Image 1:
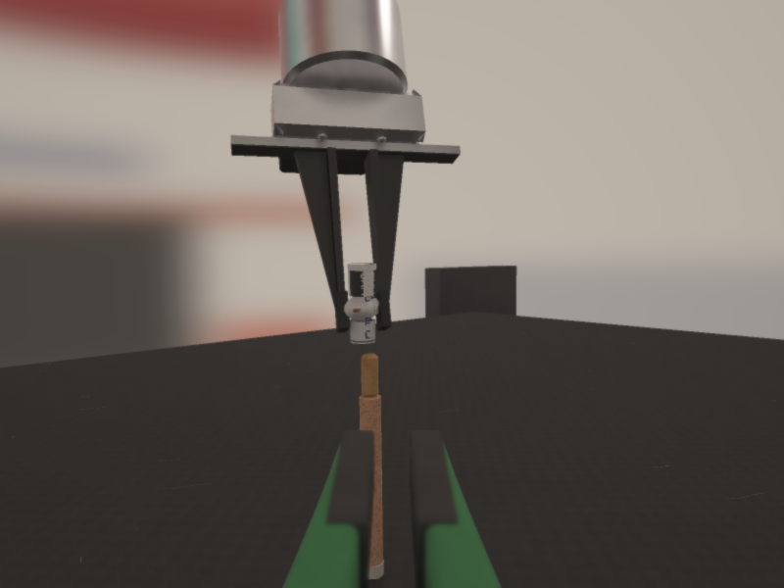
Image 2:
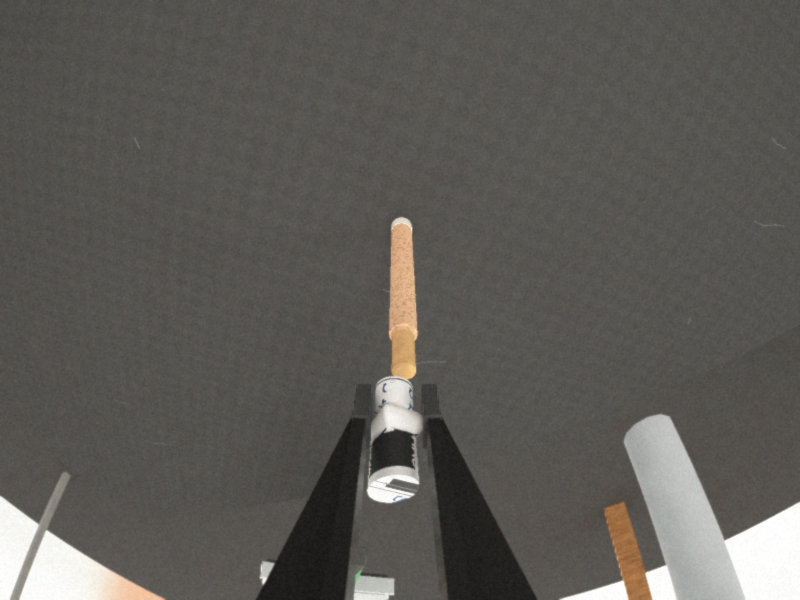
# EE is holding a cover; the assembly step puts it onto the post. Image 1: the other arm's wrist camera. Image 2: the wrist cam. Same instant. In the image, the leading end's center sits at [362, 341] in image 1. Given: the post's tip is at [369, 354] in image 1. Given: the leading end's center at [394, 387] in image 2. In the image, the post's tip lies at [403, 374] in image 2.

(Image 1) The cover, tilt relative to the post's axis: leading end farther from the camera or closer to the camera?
Farther
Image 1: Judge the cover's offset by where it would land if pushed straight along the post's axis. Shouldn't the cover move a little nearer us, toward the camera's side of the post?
No
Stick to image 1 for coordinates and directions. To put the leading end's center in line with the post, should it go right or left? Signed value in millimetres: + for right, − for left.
+3.5
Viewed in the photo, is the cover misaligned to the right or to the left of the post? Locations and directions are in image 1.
Left
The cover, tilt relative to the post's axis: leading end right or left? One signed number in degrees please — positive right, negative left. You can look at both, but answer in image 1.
0
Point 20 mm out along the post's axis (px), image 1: [368, 317]
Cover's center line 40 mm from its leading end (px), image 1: [361, 267]
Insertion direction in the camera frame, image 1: [0.01, 1.00, 0.07]
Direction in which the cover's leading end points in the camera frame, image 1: [0.00, 0.99, 0.11]
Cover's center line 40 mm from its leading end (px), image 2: [393, 484]
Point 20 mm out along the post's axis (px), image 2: [404, 415]
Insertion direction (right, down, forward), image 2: [0.00, -0.58, 0.81]
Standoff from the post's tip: 6.8 mm
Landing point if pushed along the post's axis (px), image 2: [394, 374]
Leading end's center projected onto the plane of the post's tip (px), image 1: [362, 354]
